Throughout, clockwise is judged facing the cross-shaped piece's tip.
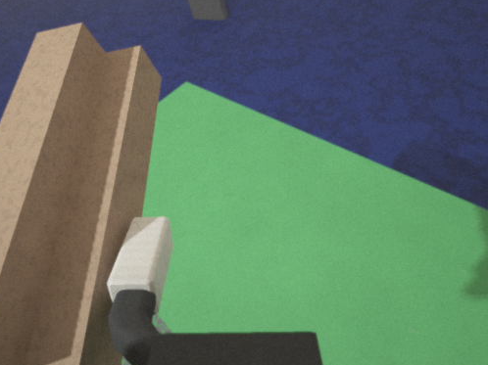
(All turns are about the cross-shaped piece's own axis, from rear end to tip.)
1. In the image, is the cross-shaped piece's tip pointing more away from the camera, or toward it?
away

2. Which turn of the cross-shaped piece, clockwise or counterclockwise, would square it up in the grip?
counterclockwise

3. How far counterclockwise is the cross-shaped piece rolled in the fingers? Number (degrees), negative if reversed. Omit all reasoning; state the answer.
-13.0
